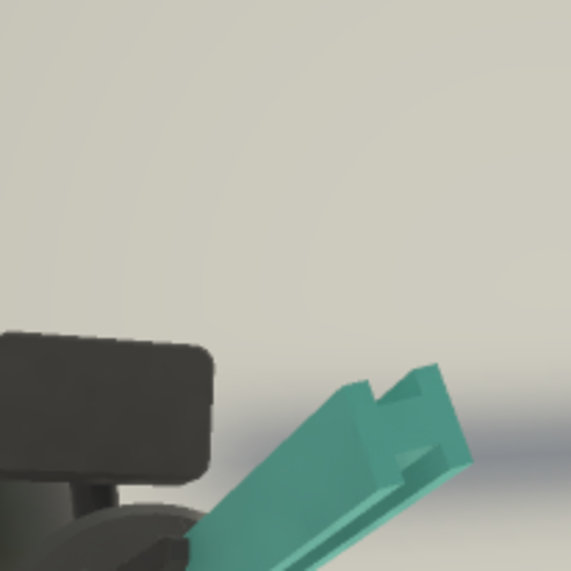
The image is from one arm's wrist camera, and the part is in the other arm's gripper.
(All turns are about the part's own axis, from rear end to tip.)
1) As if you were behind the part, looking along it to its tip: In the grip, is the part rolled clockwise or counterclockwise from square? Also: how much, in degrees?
Clockwise, 18.7°
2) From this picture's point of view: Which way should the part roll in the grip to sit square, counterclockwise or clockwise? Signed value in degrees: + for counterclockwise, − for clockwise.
-18.7
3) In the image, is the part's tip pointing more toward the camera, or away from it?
Toward
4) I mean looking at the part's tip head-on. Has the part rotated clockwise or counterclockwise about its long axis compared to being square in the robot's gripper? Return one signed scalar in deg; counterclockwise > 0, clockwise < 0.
18.7
